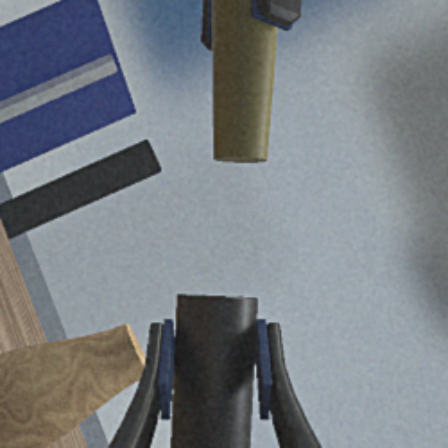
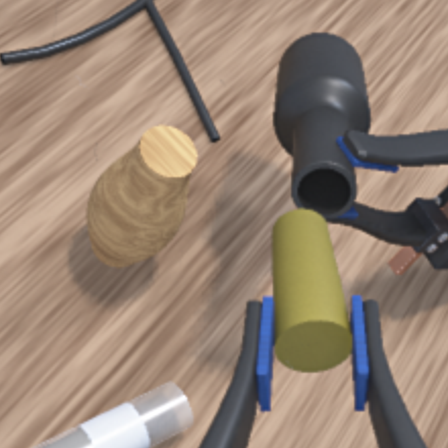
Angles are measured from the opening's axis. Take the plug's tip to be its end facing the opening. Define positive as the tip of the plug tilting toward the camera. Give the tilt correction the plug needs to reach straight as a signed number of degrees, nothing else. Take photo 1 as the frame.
7

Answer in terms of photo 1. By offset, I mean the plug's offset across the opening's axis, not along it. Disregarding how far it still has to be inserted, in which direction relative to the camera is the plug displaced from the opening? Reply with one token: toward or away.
away

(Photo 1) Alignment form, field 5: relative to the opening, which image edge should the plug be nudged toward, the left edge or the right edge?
Left edge

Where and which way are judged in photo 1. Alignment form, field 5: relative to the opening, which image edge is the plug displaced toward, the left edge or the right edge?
Right edge

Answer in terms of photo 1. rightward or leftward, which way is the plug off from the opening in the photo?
rightward
